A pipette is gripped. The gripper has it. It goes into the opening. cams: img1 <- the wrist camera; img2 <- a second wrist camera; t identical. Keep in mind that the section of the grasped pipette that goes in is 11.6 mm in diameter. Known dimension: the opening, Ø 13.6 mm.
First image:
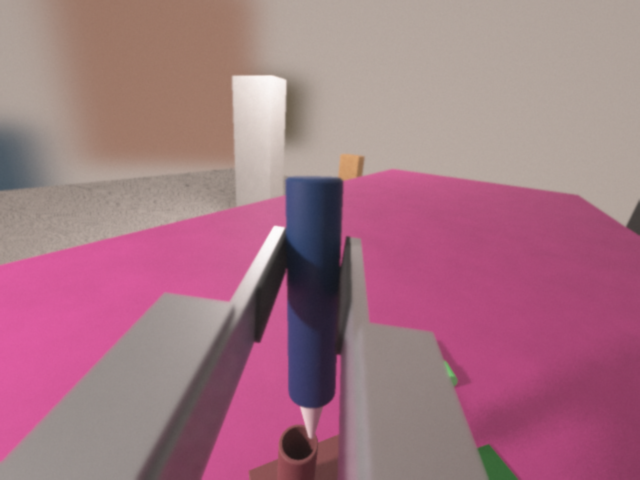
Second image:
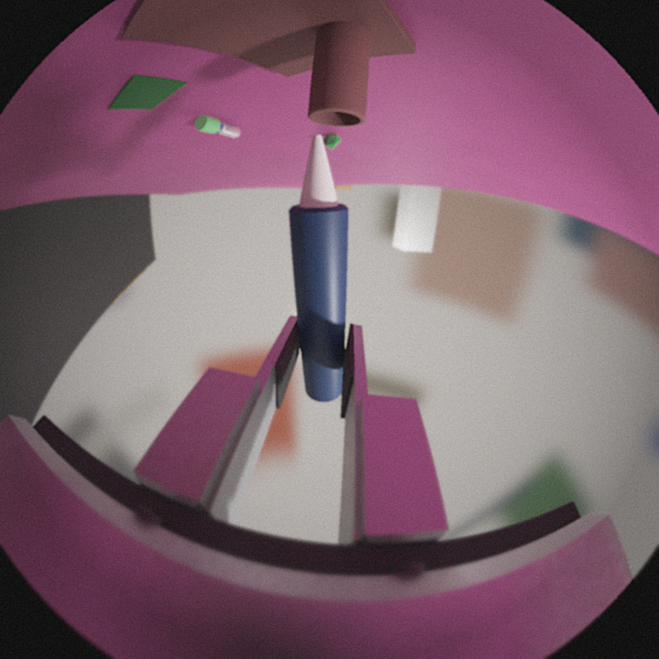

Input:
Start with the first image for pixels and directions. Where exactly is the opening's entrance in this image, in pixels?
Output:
[298, 442]

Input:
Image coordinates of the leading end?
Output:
[311, 435]

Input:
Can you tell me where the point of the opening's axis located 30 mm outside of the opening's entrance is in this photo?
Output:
[302, 388]

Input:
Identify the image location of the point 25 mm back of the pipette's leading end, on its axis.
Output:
[312, 383]

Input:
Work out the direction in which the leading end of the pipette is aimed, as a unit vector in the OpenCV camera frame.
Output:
[-0.02, 0.96, 0.27]

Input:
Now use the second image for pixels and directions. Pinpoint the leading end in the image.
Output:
[317, 135]

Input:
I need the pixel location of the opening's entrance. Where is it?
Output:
[336, 119]

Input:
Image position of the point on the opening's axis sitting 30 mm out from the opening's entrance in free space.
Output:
[329, 216]

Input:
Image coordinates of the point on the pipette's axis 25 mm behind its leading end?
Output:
[318, 217]

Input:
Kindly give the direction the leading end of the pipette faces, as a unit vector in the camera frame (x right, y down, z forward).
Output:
[-0.01, -0.81, -0.59]

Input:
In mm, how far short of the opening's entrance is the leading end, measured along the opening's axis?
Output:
5.7 mm

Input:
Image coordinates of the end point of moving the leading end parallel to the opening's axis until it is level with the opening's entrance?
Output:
[318, 118]

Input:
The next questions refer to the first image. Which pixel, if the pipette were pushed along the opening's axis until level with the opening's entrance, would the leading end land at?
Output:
[310, 445]

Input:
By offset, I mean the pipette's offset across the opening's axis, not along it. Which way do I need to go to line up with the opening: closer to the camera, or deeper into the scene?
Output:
Deeper into the scene.

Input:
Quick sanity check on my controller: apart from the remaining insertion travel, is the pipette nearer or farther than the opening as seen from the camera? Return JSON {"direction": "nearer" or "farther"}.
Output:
{"direction": "nearer"}

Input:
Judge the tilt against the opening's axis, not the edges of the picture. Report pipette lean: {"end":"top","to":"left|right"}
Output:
{"end":"top","to":"left"}

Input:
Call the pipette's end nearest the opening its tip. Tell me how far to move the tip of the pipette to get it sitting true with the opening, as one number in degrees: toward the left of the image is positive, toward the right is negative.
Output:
3.6°

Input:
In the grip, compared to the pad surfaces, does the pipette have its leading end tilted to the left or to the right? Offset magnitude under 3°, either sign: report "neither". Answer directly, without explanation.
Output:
right

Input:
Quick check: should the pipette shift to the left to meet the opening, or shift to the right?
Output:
It should shift to the left.

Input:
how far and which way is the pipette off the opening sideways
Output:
4.9 mm right

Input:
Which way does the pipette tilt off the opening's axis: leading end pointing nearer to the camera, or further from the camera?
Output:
nearer
